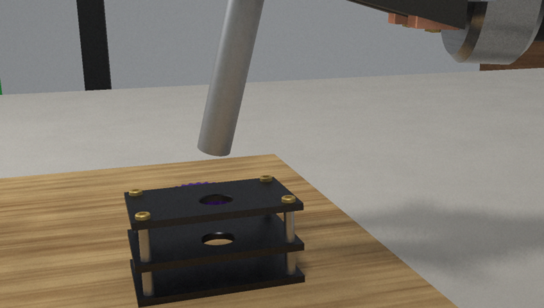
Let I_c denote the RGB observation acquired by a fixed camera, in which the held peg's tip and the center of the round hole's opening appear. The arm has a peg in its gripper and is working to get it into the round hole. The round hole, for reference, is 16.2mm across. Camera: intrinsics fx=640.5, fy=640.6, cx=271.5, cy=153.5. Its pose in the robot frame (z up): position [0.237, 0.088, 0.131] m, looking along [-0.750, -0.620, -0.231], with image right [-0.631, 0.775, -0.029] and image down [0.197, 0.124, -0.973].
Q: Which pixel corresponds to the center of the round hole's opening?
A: (216, 199)
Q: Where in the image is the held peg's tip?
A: (213, 149)
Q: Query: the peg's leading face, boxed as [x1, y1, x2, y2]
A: [197, 142, 230, 156]
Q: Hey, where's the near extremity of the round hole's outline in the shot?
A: (216, 204)
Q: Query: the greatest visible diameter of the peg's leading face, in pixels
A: 33 px
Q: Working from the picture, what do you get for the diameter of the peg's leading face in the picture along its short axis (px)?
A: 13 px
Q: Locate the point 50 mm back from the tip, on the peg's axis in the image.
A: (235, 47)
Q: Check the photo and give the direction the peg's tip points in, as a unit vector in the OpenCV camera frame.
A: [-0.23, 0.90, 0.36]
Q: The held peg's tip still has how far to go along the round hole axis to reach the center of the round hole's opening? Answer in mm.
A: 24.2 mm
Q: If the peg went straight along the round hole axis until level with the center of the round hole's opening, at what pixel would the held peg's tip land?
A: (216, 198)
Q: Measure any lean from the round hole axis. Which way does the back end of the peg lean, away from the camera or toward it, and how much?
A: Toward the camera, 10 degrees.
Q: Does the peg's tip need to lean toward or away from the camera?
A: It needs to lean toward the camera.
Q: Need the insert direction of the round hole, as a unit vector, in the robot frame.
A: [0.00, 0.00, -1.00]
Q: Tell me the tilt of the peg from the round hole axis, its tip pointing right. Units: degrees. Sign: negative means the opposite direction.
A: -14
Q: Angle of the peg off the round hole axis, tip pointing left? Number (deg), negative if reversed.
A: 14
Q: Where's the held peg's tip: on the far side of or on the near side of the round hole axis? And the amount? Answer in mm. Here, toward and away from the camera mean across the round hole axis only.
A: Far side, 2.0 mm
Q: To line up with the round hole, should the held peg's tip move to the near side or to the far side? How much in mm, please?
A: Near side, 2.0 mm
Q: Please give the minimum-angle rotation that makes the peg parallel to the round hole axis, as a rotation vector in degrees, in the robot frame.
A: [17, 3, 0]
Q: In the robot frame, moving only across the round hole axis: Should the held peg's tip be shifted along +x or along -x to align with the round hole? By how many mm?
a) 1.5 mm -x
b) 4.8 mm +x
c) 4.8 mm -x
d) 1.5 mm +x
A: d
